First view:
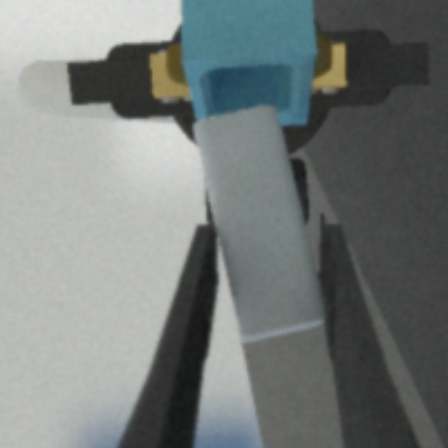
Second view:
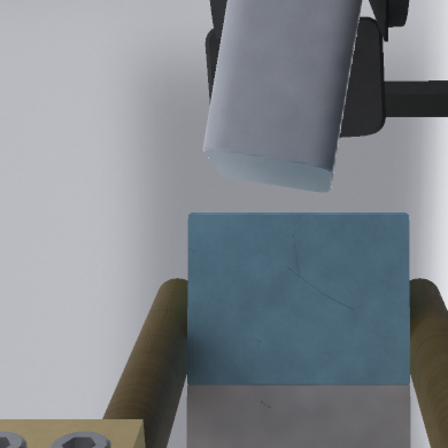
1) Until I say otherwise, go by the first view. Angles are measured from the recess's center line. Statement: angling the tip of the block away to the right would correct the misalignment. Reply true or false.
true
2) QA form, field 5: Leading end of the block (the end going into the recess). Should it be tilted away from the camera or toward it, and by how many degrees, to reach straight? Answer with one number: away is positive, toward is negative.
3°
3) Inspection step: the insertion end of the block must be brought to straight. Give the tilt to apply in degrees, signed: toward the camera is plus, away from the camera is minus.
-3°
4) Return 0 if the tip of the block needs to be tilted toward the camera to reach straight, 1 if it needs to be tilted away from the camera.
1
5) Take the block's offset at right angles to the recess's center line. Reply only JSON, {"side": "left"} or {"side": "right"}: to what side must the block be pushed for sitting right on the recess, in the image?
{"side": "right"}
